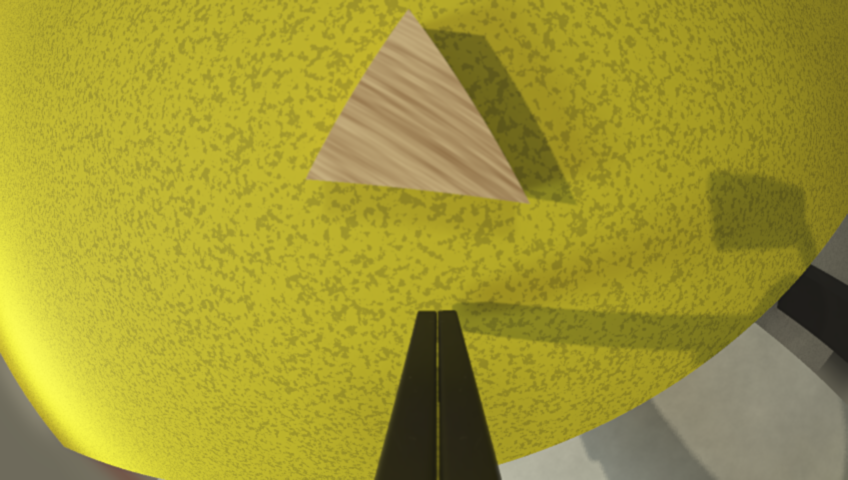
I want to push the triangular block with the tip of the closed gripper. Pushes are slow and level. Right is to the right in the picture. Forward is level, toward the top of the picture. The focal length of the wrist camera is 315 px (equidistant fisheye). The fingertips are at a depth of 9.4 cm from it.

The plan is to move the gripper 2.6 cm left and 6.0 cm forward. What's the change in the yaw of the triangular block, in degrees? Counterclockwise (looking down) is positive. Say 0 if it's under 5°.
-40

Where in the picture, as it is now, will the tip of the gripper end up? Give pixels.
[339, 119]

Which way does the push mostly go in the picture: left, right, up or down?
up

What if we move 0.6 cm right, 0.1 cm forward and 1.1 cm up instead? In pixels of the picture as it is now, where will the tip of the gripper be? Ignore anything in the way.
[458, 340]

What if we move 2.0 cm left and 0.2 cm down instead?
[374, 316]

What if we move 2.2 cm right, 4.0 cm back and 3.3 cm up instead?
[506, 479]

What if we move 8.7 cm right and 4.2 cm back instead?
[632, 392]
